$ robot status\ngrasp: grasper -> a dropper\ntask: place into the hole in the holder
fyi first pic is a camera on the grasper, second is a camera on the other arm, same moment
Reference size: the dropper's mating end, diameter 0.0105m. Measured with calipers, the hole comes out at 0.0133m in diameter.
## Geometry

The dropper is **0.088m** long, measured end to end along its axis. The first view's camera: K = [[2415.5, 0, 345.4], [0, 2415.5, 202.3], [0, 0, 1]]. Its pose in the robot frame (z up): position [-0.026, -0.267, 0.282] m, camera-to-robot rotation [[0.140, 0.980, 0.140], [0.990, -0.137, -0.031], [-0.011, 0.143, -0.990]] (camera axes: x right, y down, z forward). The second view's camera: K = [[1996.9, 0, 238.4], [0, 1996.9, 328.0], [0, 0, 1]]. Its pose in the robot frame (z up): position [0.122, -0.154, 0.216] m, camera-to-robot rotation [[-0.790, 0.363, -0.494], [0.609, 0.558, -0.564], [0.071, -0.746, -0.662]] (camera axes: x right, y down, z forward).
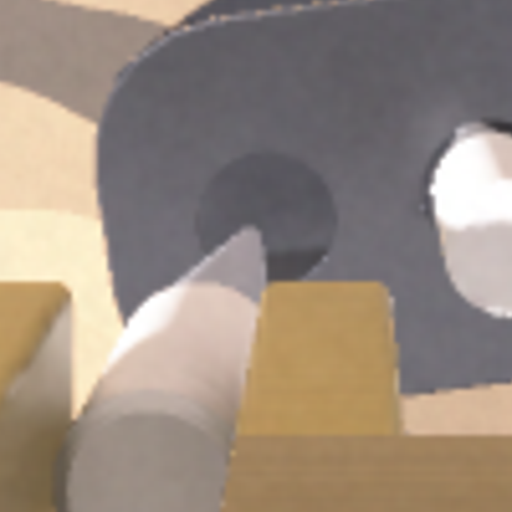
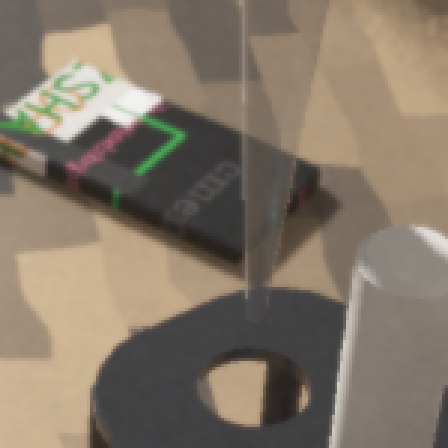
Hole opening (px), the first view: (267, 221)
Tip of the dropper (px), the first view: (249, 238)
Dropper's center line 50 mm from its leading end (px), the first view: (205, 350)
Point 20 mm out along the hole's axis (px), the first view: (256, 256)
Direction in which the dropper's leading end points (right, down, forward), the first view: [0.02, -0.14, 0.99]
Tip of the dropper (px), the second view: (255, 316)
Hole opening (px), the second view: (253, 386)
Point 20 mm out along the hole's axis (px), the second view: (267, 255)
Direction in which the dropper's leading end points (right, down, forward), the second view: [-0.06, 0.75, 0.65]
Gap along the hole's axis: 10 mm
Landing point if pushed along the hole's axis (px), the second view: (248, 380)
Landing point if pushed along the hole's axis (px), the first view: (254, 221)
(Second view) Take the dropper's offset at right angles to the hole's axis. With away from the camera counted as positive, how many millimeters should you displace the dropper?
-1 mm
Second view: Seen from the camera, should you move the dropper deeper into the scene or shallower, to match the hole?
Shallower
